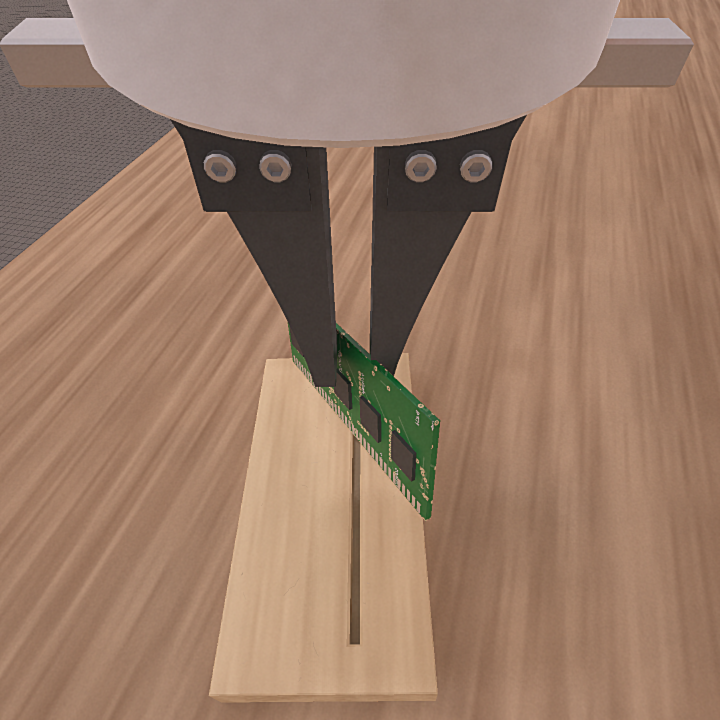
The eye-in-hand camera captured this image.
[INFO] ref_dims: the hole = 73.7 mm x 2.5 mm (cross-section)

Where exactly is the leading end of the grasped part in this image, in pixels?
(349, 426)

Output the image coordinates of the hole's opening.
(355, 500)

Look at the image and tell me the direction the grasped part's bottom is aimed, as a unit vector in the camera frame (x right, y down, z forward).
[0.03, 0.80, 0.60]

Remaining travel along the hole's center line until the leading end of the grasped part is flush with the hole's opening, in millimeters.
17 mm

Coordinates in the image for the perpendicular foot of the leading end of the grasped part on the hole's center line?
(350, 470)

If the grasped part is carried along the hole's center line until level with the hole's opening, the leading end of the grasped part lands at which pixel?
(354, 458)

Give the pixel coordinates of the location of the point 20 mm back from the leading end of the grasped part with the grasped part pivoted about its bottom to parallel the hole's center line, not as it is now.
(342, 381)

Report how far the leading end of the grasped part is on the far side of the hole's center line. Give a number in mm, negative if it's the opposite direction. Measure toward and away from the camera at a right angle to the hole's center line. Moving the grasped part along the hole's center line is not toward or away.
14

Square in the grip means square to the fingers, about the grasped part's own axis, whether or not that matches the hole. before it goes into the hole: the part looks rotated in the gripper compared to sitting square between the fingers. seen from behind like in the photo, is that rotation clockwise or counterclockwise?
counterclockwise

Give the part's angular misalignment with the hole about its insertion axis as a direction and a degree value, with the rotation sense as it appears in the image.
anticlockwise 32 deg

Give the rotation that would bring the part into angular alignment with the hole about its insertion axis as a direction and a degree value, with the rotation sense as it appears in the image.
clockwise 32 deg

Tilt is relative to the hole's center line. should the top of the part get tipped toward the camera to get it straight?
yes

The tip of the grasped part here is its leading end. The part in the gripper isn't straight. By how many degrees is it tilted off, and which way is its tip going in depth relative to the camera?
11°, tip toward the camera

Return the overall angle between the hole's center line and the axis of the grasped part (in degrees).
12

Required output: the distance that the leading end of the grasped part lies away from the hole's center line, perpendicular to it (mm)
14
